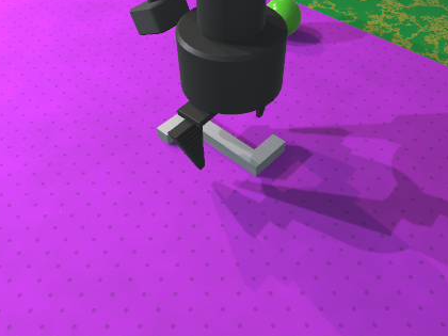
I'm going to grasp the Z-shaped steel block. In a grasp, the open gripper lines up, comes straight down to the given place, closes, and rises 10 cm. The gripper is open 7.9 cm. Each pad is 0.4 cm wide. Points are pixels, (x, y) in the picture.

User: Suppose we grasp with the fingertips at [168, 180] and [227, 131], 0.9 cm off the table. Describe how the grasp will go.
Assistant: It's held firmly, and lifts cleanly.
